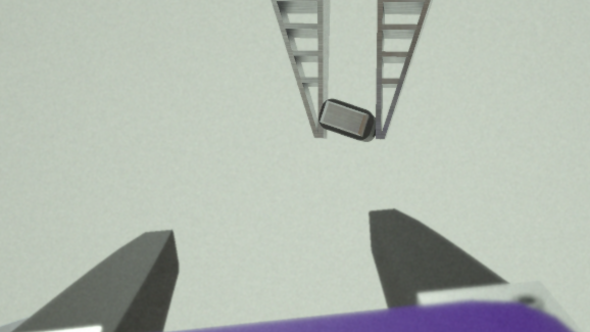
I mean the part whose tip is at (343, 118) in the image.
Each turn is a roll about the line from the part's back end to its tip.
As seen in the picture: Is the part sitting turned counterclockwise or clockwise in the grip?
Clockwise
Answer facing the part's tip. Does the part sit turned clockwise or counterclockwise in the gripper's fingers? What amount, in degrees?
Clockwise, 18°
